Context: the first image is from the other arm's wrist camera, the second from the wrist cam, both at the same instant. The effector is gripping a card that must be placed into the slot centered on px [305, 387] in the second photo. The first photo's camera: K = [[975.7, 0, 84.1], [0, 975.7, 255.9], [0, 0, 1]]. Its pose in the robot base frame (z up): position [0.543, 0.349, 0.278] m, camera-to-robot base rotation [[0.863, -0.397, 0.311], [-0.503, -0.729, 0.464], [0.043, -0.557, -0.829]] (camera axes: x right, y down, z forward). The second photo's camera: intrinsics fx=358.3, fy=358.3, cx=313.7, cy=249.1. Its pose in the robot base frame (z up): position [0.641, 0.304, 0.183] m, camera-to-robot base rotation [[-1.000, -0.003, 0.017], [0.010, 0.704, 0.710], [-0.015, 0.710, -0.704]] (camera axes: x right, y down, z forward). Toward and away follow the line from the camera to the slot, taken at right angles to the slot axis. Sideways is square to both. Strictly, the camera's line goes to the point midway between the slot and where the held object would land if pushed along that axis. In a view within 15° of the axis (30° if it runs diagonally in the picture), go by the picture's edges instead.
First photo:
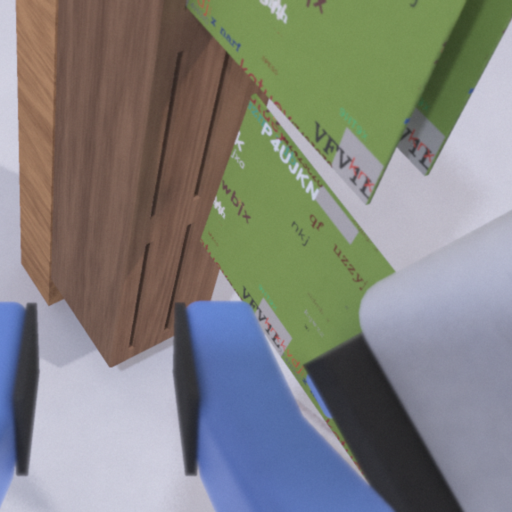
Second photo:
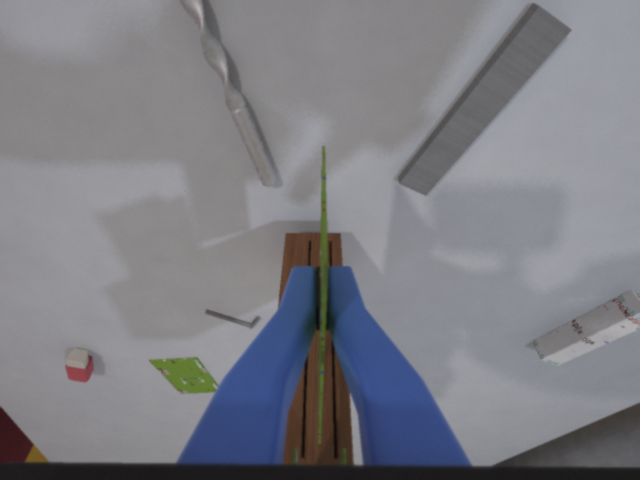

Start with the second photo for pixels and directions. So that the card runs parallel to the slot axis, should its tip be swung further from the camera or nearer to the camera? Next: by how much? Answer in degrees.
5° further
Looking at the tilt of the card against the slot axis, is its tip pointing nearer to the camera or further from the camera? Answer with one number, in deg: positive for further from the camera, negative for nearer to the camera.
-5
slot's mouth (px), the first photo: (213,123)
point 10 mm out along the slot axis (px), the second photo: (304,376)
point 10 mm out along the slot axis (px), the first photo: (239,154)
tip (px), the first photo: (224,174)
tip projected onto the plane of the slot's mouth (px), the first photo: (190,133)
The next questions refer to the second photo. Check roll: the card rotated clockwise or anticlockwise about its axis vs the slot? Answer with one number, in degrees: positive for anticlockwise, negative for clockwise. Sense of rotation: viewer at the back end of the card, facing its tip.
0
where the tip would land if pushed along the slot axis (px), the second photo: (319,387)
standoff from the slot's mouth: 13.0 mm
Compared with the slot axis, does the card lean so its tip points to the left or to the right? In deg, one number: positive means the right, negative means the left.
-1
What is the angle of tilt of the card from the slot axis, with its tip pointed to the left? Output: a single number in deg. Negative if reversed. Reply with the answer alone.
1
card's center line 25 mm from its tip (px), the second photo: (320,337)
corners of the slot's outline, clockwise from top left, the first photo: (231,37), (236,34), (199,194), (195,196)
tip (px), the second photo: (319,373)
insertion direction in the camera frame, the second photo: [0.01, 0.70, 0.71]
